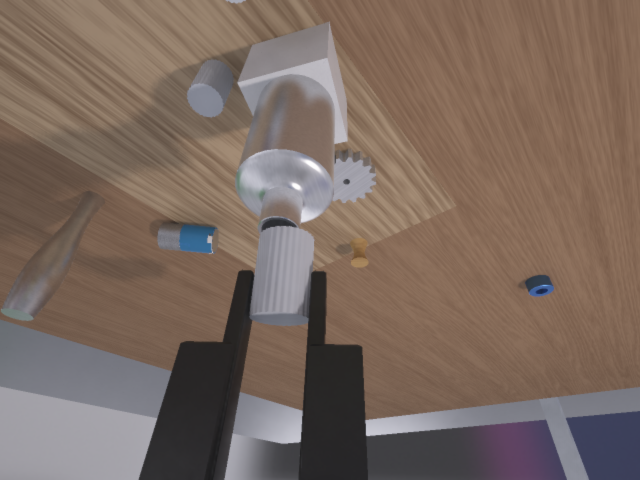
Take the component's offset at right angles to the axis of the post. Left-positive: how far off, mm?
-3.6 mm

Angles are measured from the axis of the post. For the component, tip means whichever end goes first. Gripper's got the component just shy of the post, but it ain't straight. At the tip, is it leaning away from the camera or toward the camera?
Toward

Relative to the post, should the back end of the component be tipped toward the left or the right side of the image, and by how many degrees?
Toward the left side, 2.1 degrees

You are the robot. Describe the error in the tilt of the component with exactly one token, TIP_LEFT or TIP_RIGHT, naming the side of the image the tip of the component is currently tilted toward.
TIP_LEFT

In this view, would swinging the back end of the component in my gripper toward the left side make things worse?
No
